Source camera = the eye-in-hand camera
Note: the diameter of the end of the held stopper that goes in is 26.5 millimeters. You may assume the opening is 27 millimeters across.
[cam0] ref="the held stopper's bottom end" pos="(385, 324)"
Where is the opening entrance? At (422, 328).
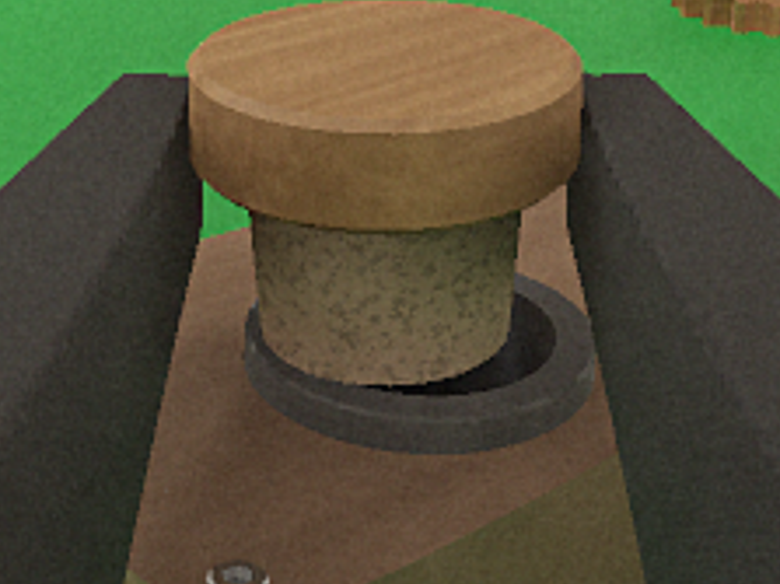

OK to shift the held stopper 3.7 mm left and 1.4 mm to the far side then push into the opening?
Not yet. That move goes the wrong way. Swing the held stopper's rear end 3° right, pivoting on its lower end. Move the held stopper 3.7 mm right and 1.4 mm to the far side. Then guide it straight in.

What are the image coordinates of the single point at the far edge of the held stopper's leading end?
(390, 271)

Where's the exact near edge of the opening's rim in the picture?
(418, 395)

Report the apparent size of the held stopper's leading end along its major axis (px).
246

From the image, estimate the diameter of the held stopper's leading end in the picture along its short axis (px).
113

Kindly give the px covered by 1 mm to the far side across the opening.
4.7

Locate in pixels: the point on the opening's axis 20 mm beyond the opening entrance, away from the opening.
(435, 150)

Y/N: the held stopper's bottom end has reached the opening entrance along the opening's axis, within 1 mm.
yes

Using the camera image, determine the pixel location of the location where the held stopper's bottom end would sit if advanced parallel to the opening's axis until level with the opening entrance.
(384, 332)
